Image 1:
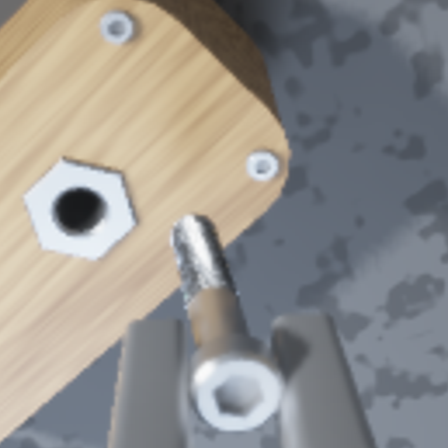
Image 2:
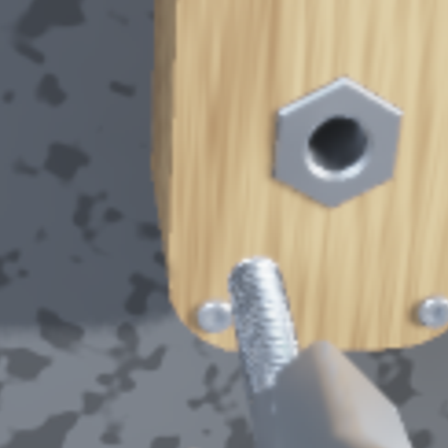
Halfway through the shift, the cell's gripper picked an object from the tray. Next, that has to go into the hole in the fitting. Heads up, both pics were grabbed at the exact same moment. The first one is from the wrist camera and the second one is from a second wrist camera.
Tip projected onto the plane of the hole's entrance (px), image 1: (190, 204)
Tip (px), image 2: (254, 278)
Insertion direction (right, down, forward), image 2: [-0.14, -0.55, 0.82]
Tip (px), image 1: (193, 234)
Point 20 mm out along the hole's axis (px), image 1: (74, 288)
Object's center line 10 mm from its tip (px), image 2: (266, 338)
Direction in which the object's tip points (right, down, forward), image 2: [-0.13, -0.62, 0.77]
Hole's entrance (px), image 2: (338, 147)
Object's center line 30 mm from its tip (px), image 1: (226, 354)
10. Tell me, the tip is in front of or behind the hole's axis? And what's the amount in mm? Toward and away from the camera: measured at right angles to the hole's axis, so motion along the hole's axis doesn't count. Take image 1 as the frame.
In front, 1.0 mm
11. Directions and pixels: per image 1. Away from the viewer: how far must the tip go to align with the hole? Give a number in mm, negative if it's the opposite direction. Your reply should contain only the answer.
1.0
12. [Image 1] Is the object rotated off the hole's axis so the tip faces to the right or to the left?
Left
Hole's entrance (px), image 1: (80, 212)
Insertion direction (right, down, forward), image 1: [-0.01, -0.51, 0.86]
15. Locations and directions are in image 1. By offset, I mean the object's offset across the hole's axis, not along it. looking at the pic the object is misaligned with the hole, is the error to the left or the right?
to the right
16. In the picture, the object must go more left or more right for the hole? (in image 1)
More left
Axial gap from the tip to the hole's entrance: 8.5 mm
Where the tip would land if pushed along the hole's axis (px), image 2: (244, 238)
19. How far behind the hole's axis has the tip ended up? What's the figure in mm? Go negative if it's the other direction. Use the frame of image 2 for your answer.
6.8
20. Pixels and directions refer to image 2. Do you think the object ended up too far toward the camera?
No
